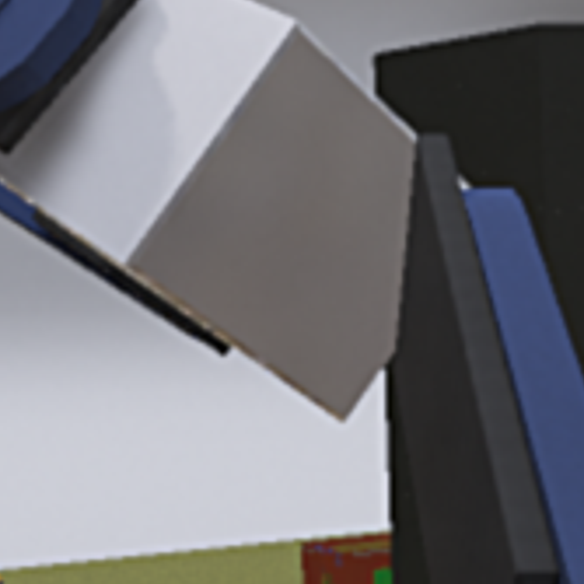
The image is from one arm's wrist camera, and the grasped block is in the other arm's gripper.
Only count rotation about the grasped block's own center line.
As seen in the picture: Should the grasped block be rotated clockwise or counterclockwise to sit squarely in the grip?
clockwise
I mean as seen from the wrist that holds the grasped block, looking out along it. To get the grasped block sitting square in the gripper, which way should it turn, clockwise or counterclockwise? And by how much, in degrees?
counterclockwise, 5°
